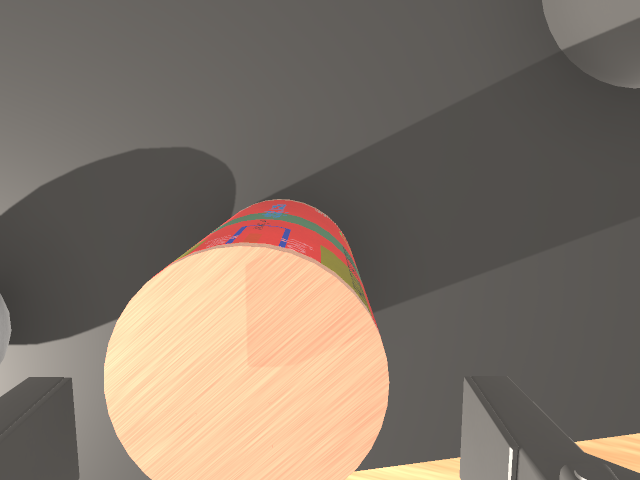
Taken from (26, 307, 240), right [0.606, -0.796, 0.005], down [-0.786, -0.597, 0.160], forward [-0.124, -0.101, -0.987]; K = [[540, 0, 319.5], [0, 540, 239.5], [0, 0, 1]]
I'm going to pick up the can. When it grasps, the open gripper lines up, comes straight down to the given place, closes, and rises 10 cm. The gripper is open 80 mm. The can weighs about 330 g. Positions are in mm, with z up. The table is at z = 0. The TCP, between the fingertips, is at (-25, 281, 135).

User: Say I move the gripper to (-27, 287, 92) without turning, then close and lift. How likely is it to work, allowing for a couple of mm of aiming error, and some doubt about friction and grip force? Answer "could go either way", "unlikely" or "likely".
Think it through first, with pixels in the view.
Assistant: Open fingertips: (120, 345) and (399, 345)
Their height above the table: 92 mm
Way in: clear.
The fingers overlap it by 30 mm from their tips.
Width at the pads: 65 mm
Once gripped, the pads press on it head-on.
Weight: about 330 g
Center of mass: (269, 310), 1 mm horizontally from the middle of where it's gripped
The pads can hold that.
Answer: likely

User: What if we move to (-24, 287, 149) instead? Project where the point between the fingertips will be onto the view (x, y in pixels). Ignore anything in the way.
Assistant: (236, 444)

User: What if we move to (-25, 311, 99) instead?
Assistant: (191, 296)

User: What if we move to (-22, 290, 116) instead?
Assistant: (253, 358)

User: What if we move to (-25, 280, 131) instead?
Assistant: (274, 420)
